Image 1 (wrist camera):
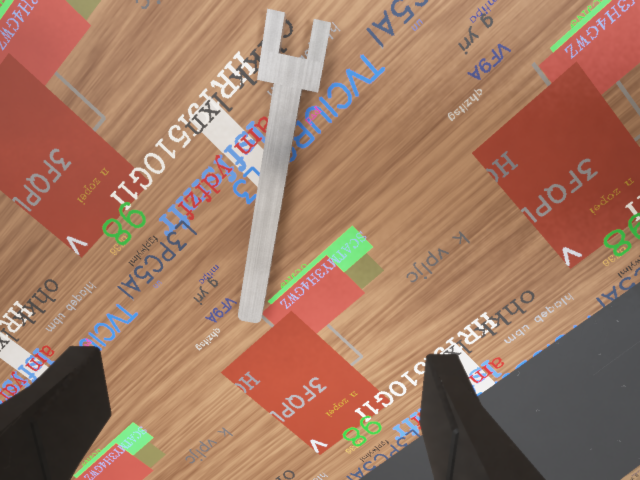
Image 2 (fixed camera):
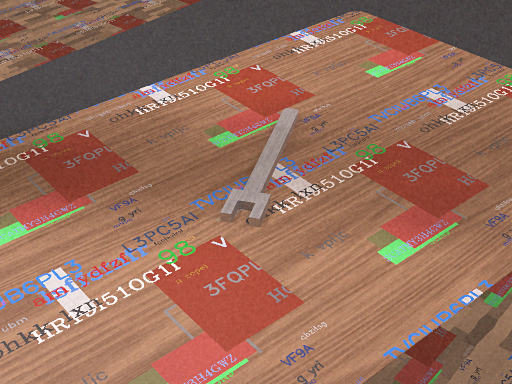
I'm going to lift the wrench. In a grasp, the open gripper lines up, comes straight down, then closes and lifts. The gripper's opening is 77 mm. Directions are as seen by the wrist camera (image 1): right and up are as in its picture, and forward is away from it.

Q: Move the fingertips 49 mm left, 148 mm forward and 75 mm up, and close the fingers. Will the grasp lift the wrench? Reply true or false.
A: false

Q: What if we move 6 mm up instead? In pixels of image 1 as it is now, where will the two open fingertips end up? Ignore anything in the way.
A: (107, 357) and (421, 364)

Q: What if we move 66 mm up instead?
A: (107, 114) and (421, 118)

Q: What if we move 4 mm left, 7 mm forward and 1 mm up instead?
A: (106, 367) and (401, 374)

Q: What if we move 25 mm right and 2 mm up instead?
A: (209, 373) and (525, 380)

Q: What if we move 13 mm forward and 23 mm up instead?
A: (129, 284) and (410, 289)

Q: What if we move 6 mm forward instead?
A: (118, 374) and (416, 381)

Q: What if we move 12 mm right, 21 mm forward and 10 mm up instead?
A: (181, 325) and (445, 330)
